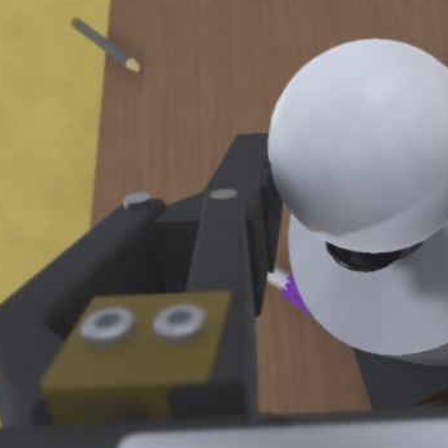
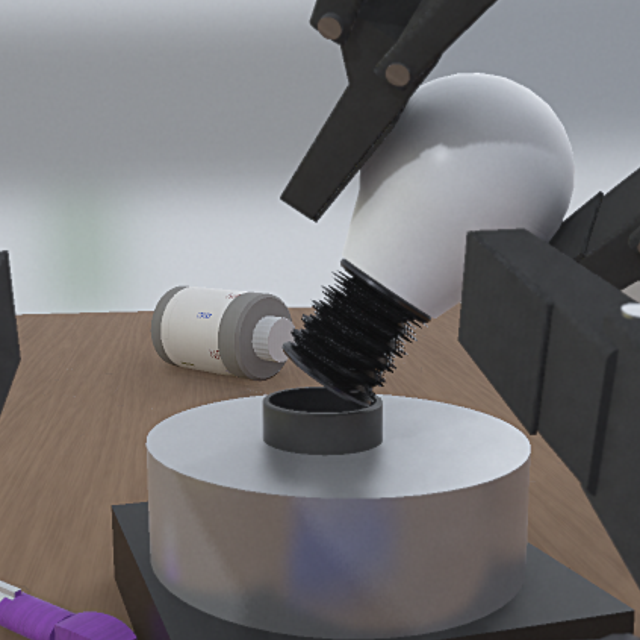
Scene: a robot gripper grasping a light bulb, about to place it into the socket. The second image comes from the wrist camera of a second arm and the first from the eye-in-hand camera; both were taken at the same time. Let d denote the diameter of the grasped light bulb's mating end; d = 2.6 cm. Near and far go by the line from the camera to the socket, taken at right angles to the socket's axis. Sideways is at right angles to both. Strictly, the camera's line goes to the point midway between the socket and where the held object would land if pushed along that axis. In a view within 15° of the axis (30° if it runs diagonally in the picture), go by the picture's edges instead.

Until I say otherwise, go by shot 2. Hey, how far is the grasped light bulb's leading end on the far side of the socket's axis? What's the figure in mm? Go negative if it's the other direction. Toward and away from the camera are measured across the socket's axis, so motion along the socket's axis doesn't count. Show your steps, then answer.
Shot 2: leading end at (323, 377), socket at (322, 399)
Shot 1: leading end at (365, 233), socket at (377, 208)
Let g be the gap along the axis, d the offset away from shot 2's camera, and s the offset to the right in shot 2
s ≈ 0.4 mm
In shot 2 it looks 5.2 mm out along the axis: 0.97 g + 0.23 d = 5.2
In shot 1 it looks 8.4 mm across the axis (down is positive): -0.81 d - 0.59 s = 8.4
Solving: g = 7.9 mm, d = -10.7 mm
Answer: -10.7
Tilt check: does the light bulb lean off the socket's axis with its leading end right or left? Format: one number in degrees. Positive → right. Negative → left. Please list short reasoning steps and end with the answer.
Leading end at (323, 377)
50 mm back along its center line: (450, 199)
If it were straight, that would be at (323, 162)
The difference has a component of 127.4 px right
At about 4.48 px/mm, that's 127.4 / 4.48 = 28.4 mm
Its rear end leans asin(28.4 / 50) = 35° that way, so its leading end points left
Answer: -35
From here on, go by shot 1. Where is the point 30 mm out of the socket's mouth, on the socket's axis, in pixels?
(321, 176)
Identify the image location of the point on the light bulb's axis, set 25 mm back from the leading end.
(368, 200)
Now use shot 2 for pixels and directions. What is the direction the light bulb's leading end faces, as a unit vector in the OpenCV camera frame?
[-0.55, 0.82, 0.19]
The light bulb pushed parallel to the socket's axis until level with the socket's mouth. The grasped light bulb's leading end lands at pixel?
(323, 409)
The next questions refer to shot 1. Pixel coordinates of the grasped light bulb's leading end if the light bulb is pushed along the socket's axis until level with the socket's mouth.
(378, 240)
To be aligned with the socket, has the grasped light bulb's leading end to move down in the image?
no
